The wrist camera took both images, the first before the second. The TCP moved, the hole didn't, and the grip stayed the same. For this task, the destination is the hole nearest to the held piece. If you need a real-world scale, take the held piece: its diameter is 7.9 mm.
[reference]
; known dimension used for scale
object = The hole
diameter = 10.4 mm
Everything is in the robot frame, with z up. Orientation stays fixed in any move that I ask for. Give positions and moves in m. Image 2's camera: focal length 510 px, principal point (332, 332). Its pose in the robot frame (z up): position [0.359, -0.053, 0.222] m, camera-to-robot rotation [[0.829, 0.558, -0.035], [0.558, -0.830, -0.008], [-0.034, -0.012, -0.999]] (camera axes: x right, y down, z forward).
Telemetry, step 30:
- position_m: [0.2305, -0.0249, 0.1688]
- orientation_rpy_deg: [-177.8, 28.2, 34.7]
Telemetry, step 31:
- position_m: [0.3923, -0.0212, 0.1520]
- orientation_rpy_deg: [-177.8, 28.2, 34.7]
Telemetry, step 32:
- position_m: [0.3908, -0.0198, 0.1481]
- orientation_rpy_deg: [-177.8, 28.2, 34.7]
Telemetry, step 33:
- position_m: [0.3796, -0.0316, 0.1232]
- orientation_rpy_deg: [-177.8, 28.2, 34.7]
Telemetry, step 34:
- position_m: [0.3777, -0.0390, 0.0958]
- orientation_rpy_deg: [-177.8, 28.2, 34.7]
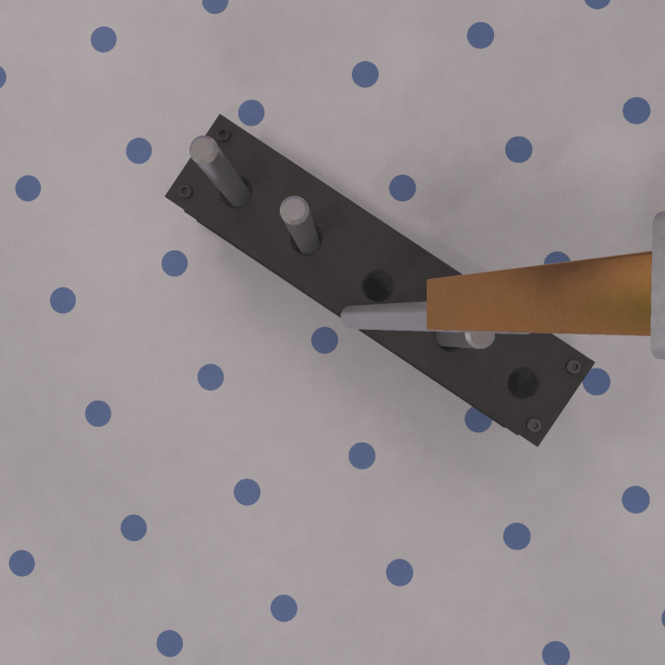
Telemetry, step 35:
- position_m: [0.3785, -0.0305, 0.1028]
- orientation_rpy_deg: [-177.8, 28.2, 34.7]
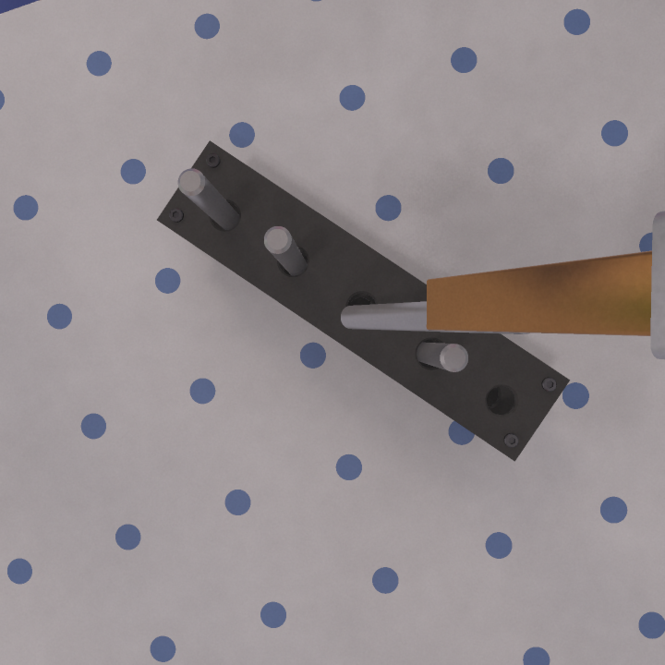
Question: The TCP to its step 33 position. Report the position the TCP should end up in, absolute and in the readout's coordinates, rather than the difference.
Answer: [0.3796, -0.0316, 0.1232]
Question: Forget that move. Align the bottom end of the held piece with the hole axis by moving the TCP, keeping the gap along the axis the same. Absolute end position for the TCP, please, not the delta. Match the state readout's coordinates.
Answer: [0.3799, -0.0247, 0.1028]
